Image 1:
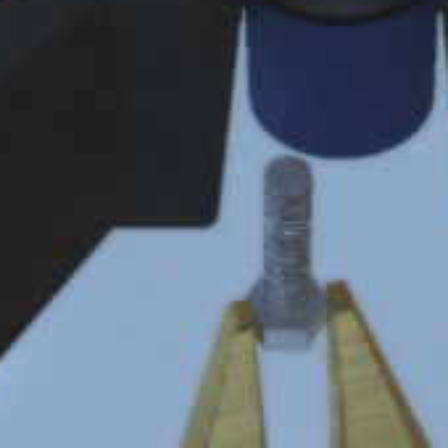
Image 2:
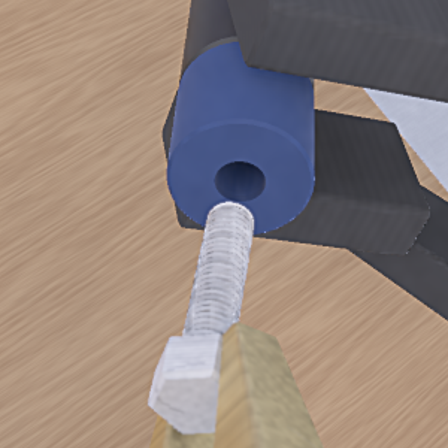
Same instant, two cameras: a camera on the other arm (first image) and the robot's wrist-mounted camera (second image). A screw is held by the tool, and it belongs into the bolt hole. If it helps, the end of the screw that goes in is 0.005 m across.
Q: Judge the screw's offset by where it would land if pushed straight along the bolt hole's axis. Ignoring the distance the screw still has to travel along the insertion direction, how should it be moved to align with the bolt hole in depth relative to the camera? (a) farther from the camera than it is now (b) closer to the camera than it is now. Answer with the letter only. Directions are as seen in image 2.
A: a

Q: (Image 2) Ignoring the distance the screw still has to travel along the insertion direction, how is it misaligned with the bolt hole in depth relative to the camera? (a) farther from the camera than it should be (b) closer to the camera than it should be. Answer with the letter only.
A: b

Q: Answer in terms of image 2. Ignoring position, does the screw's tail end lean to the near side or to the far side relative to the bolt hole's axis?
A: Near side

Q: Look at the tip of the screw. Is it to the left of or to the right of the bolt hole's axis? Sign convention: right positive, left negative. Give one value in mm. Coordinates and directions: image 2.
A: -1

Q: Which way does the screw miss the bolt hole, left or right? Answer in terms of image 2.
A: left

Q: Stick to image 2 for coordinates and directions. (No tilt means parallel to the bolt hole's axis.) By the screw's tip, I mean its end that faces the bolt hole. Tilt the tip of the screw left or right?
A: Left

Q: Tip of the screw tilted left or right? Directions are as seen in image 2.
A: Right
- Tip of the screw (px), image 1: (288, 173)
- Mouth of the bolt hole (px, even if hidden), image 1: (341, 92)
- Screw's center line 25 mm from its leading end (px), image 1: (286, 314)
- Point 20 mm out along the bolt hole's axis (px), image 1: (341, 234)
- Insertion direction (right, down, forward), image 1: [0.00, -0.79, -0.61]
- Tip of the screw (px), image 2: (231, 220)
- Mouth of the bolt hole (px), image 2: (240, 181)
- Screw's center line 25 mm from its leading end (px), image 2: (198, 392)
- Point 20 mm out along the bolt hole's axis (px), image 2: (231, 303)
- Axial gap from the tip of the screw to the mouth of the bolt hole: 14 mm
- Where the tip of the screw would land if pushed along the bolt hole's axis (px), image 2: (236, 142)
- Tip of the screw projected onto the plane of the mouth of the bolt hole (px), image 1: (285, 75)

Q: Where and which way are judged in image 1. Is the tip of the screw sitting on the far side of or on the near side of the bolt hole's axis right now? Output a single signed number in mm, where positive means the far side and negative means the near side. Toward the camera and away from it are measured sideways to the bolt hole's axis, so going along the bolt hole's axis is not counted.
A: 2

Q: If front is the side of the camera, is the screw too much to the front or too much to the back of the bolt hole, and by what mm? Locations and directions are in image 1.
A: Too much to the back, 2 mm.
